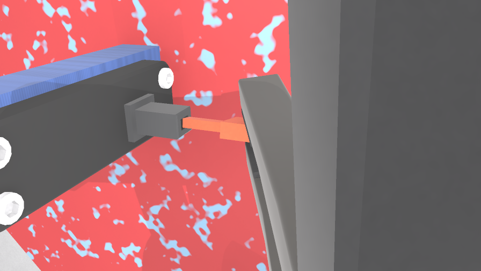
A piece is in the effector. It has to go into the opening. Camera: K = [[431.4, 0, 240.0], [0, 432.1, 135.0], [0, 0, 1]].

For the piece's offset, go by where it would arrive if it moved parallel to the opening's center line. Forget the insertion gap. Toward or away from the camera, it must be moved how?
Away from the camera
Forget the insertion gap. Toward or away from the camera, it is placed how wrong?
Too much toward the camera
